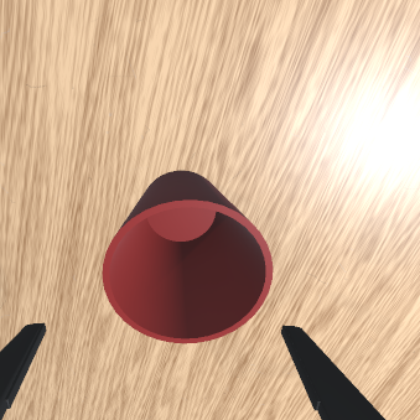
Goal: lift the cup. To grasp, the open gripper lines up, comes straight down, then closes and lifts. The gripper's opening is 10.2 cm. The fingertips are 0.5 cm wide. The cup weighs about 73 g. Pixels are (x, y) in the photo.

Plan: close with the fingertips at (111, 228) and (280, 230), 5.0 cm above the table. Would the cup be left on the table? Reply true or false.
false
